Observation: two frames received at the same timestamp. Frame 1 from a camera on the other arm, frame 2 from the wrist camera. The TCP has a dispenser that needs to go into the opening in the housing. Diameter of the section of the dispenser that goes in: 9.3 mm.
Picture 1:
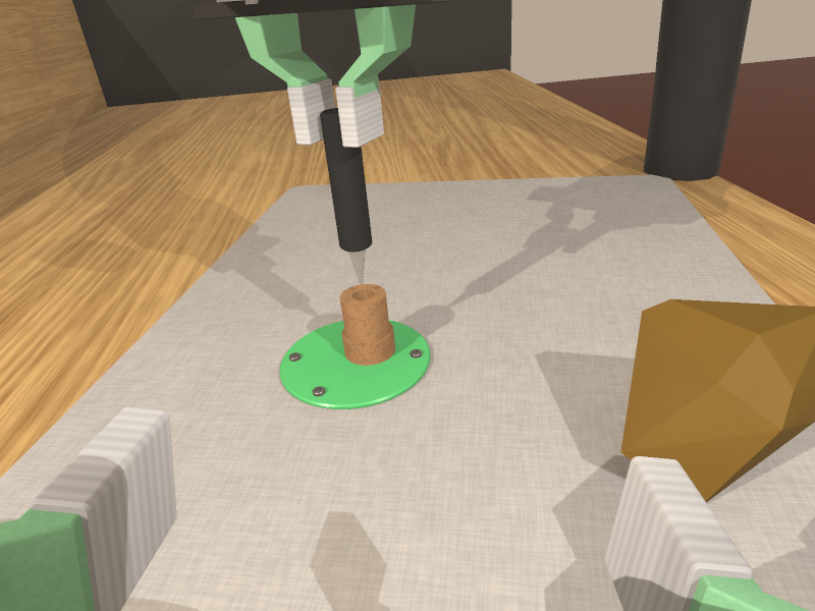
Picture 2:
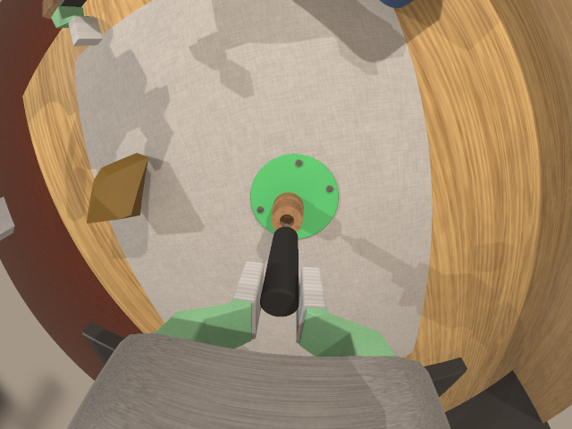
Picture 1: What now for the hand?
It's lined up and straight, so guide it straight in.
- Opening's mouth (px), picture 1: [362, 294]
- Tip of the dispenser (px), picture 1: [361, 283]
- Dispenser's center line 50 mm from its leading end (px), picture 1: [348, 190]
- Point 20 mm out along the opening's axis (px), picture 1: [358, 260]
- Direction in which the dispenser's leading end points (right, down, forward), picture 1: [0.08, 0.86, 0.50]
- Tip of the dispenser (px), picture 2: [286, 224]
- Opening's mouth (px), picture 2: [286, 221]
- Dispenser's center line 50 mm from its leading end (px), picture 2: [283, 260]
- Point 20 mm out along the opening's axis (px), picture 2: [285, 231]
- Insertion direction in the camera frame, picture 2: [0.04, -0.35, 0.94]
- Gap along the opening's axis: 7 mm
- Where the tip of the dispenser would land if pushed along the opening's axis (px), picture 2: [287, 221]
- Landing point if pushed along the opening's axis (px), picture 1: [362, 294]
